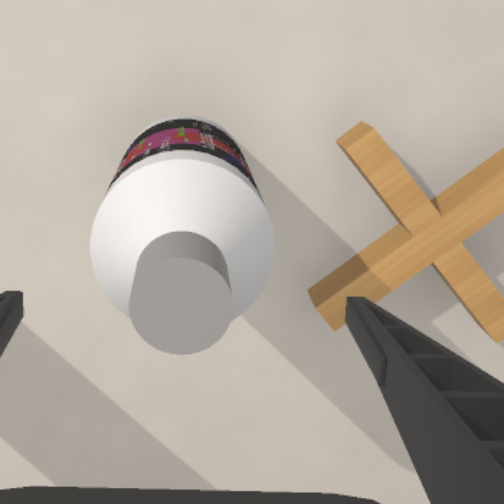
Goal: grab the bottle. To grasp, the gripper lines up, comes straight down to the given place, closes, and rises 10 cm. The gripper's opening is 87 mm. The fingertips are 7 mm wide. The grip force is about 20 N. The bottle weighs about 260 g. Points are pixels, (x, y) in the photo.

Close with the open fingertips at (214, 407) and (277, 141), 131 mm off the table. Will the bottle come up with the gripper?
No.
